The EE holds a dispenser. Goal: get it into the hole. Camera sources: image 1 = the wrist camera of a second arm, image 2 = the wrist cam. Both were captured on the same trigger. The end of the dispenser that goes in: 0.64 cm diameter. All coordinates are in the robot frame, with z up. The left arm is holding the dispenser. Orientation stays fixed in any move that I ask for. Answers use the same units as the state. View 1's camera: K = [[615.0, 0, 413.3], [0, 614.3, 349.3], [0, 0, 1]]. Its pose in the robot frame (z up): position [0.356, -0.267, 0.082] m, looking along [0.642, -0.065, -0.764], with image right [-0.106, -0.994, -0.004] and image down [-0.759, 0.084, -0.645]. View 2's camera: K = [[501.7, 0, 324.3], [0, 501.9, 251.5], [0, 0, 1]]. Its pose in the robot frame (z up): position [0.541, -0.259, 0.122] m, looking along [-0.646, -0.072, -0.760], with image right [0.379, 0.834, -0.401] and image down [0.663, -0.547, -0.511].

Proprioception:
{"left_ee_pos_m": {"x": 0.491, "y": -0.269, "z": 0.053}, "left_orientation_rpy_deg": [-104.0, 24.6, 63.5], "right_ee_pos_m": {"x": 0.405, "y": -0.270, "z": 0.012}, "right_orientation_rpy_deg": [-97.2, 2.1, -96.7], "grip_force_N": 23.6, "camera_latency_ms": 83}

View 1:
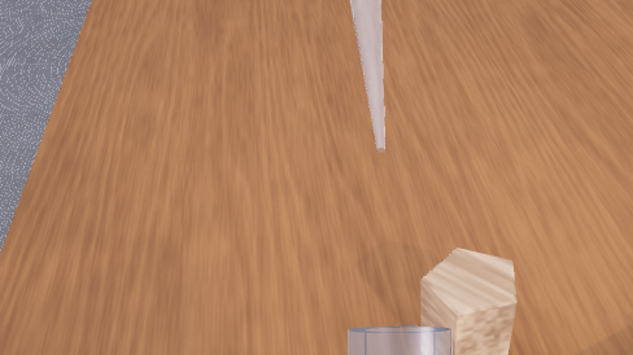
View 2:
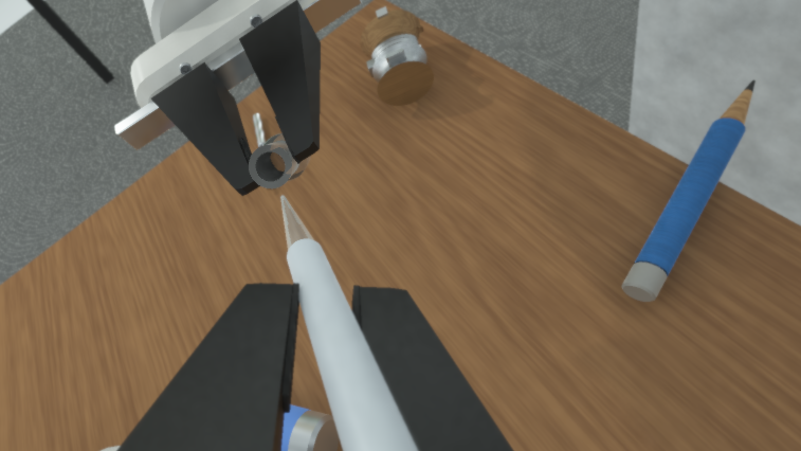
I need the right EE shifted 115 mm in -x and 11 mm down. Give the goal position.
{"x": 0.290, "y": -0.270, "z": 0.001}
